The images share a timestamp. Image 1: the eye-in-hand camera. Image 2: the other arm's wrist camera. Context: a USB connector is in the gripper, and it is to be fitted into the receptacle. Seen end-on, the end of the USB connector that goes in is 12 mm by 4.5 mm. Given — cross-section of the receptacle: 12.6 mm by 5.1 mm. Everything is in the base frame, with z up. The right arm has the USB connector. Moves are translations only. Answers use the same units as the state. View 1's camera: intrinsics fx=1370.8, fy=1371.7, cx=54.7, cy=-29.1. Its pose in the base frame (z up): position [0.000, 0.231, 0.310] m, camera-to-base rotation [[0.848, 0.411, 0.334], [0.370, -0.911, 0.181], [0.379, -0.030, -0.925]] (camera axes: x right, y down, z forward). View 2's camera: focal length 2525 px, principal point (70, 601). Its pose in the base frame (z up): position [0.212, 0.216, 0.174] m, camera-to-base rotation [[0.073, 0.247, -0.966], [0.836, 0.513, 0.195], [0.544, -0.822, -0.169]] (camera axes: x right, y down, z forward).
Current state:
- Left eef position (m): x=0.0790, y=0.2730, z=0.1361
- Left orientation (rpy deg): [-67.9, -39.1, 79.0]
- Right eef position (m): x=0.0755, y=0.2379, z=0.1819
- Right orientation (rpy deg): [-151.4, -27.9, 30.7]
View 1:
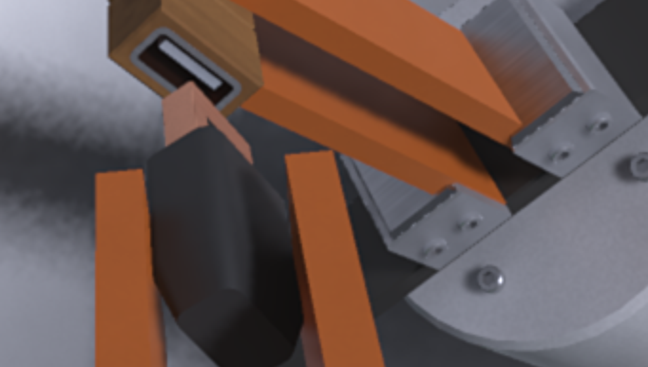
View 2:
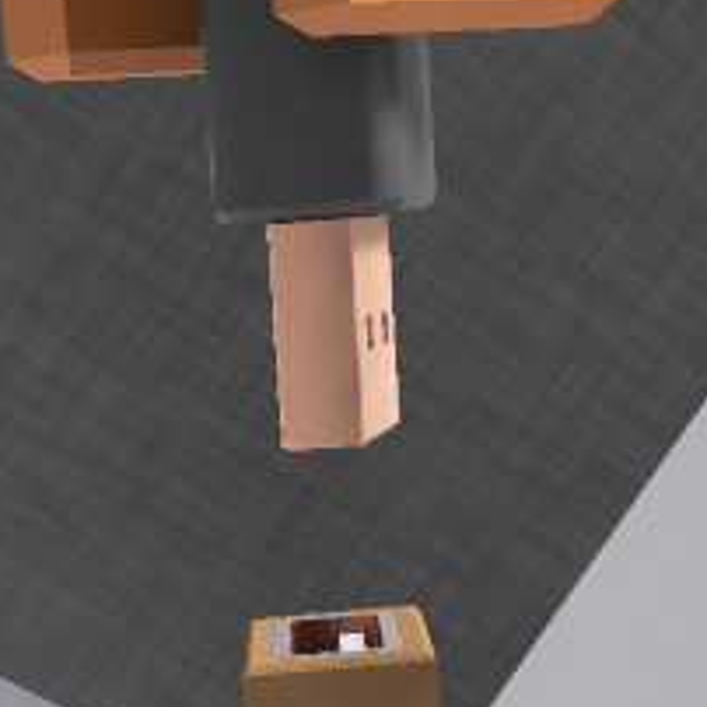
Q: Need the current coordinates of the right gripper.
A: x=0.0755, y=0.2379, z=0.1819
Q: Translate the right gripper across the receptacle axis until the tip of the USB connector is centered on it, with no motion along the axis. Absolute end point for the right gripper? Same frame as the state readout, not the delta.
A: x=0.0740, y=0.2371, z=0.1810
